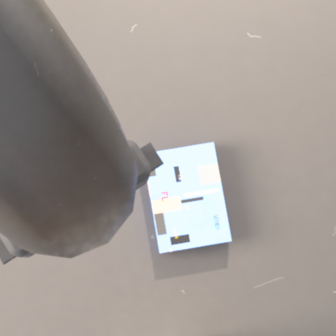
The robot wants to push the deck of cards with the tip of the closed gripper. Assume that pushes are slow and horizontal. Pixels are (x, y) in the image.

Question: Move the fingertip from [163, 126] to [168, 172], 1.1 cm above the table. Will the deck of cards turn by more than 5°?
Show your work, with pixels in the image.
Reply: In the image, it goes mostly down.
The center of mass is at [186, 197].
The push's line passes left of the center of mass.
Pushing down, left of the center of mass, turns it counterclockwise.
Answer: Yes.
